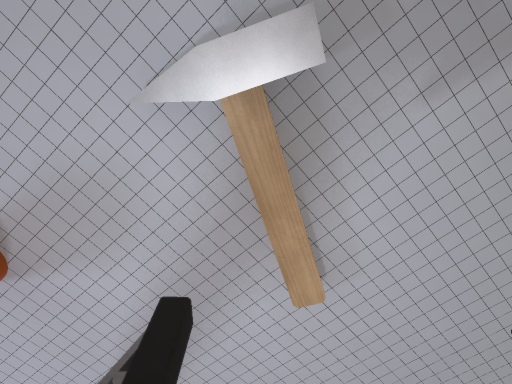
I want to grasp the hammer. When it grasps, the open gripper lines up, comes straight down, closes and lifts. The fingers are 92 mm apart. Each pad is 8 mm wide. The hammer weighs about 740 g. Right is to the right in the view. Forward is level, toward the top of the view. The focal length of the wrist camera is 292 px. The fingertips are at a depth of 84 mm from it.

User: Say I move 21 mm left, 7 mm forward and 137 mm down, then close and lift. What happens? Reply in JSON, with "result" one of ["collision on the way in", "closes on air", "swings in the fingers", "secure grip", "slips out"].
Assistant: {"result": "swings in the fingers"}

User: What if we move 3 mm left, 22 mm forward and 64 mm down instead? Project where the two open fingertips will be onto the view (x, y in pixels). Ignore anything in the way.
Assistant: [212, 170] and [411, 173]

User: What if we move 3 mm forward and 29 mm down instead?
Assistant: [209, 247] and [455, 252]
